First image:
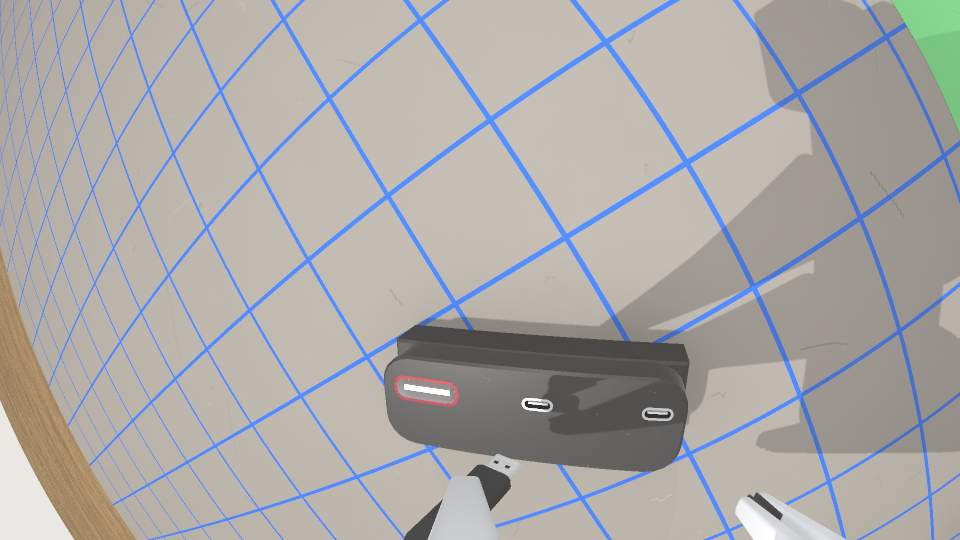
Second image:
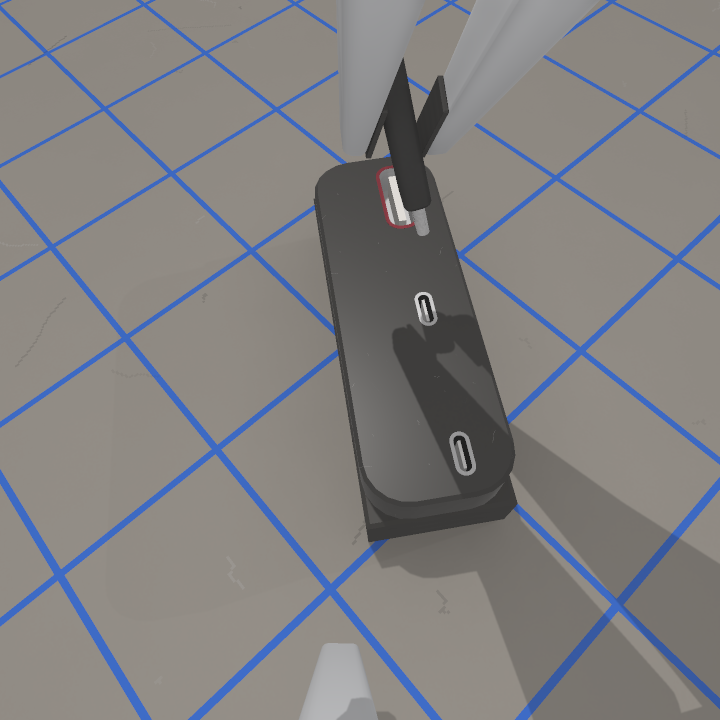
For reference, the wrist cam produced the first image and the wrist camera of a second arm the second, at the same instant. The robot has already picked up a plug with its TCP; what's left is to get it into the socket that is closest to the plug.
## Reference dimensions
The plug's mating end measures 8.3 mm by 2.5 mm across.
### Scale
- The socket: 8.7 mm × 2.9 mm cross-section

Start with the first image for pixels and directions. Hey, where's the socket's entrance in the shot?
(537, 404)
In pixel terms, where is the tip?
(508, 460)
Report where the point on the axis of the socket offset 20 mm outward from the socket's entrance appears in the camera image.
(524, 435)
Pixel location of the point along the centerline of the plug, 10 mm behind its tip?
(487, 482)
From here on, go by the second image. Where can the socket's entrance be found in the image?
(425, 308)
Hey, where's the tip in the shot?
(421, 226)
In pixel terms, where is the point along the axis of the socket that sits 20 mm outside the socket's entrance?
(431, 261)
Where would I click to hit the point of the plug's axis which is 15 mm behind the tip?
(407, 161)
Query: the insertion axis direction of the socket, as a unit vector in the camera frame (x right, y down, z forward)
[0.04, 0.46, 0.89]
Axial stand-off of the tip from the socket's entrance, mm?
30 mm
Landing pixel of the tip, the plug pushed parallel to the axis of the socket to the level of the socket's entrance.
(414, 302)
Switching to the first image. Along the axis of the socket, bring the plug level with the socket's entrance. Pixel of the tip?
(530, 410)
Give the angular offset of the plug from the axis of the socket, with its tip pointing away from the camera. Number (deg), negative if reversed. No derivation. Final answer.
-16
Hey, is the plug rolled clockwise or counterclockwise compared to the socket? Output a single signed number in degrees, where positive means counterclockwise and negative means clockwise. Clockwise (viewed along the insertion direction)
-1
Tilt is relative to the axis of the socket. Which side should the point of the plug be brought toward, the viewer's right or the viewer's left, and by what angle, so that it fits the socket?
The viewer's left, 15°
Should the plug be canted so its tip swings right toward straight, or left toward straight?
Left
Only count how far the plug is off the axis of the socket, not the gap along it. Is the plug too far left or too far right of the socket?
left
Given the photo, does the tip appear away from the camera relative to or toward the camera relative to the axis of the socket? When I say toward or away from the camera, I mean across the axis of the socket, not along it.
away
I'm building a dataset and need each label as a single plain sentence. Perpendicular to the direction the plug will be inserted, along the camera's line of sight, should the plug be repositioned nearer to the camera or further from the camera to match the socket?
It should be repositioned nearer to the camera.
